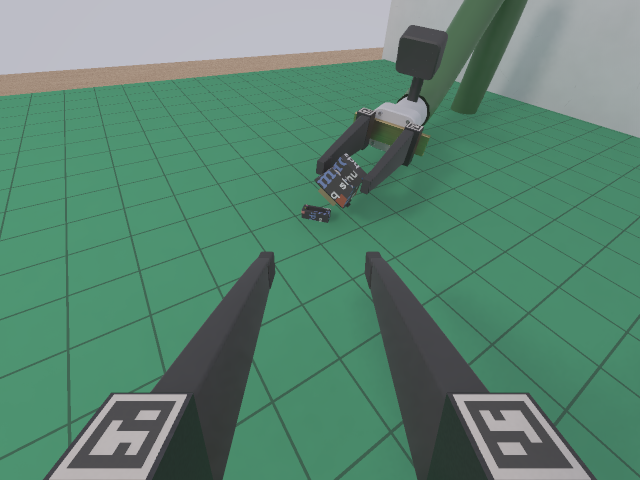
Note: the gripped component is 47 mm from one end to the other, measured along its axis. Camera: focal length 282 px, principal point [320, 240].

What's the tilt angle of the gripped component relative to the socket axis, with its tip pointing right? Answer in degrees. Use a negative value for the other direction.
-29.1
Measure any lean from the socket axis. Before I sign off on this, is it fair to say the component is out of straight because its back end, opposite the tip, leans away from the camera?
No
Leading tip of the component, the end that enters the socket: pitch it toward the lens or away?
Toward the lens
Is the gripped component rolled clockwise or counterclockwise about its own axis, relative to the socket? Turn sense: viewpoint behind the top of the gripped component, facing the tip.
clockwise
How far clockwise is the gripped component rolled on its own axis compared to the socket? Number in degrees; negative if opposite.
16.7
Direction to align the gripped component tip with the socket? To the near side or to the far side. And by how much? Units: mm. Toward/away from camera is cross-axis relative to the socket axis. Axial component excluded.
2.6 mm to the near side
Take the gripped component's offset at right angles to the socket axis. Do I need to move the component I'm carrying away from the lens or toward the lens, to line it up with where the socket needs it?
I need to move it toward the lens.
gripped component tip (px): [326, 197]
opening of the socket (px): [316, 209]
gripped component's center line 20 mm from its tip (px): [337, 185]
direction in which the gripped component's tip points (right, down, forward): [-0.52, 0.50, 0.69]
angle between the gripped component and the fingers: 84.1 deg
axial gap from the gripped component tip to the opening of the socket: 13.5 mm
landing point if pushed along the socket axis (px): [325, 208]
